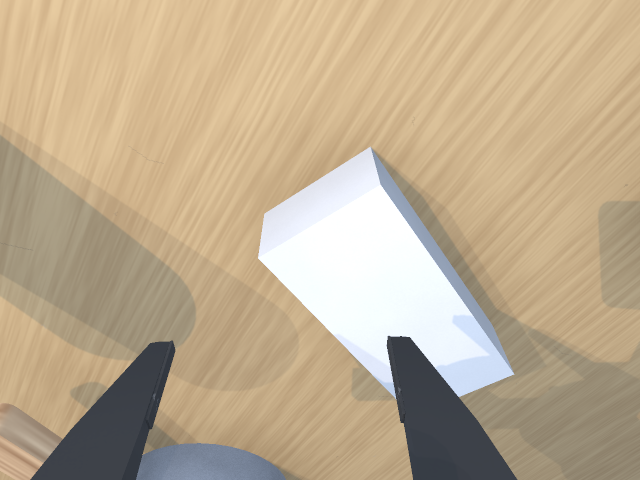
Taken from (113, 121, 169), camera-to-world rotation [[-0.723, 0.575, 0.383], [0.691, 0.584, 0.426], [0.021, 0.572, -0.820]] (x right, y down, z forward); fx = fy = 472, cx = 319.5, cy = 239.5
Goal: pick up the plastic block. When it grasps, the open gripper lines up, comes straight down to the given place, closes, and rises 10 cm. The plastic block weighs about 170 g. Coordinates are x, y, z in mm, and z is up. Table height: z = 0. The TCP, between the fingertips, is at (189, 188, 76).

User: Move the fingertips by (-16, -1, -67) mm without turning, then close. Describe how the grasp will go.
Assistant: A finger hits the plastic block on the way in.

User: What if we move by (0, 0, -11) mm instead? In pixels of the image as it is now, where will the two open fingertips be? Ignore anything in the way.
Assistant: (182, 318) and (382, 314)

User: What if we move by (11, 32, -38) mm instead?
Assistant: (248, 325) and (403, 322)

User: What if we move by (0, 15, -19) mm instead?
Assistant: (224, 324) and (407, 320)
